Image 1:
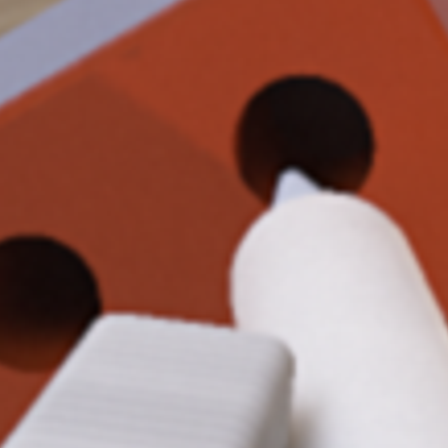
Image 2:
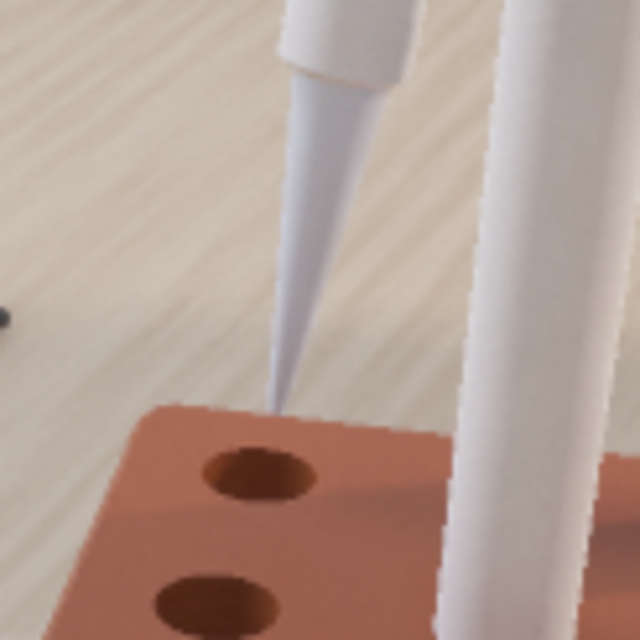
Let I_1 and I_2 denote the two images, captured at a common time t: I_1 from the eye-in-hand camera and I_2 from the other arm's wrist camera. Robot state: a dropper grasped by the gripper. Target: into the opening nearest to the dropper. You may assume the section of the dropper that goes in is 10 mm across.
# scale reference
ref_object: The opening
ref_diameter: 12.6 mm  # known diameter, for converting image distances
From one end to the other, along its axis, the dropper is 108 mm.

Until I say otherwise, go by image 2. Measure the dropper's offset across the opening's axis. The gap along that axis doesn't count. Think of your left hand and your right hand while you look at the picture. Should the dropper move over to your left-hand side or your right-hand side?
It should move over to the left-hand side.

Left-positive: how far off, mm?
-1 mm

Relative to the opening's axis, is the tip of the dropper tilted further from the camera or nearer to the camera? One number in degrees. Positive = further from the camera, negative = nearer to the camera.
-5.0

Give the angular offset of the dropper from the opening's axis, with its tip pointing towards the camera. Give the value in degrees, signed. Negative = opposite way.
+5.0

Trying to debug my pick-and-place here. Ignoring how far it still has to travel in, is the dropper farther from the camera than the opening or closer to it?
Closer

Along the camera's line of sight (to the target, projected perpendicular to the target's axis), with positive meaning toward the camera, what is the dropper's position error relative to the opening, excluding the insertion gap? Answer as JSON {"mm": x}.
{"mm": 1}

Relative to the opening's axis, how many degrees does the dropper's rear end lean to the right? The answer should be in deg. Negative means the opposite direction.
+6.9

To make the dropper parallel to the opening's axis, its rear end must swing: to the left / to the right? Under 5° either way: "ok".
Left
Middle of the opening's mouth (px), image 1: (303, 145)
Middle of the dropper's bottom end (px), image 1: (292, 183)
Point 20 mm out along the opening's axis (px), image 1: (285, 179)
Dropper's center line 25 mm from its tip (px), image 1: (312, 247)
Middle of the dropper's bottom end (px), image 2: (276, 411)
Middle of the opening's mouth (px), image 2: (259, 474)
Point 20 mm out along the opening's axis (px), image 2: (269, 305)
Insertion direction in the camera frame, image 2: [-0.04, 0.84, 0.54]
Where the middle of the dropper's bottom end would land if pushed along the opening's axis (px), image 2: (271, 482)
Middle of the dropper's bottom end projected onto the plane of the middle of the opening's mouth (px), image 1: (300, 168)

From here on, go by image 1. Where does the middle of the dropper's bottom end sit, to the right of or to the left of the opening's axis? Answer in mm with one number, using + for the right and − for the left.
0

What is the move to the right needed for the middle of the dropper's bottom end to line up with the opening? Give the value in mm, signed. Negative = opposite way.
0
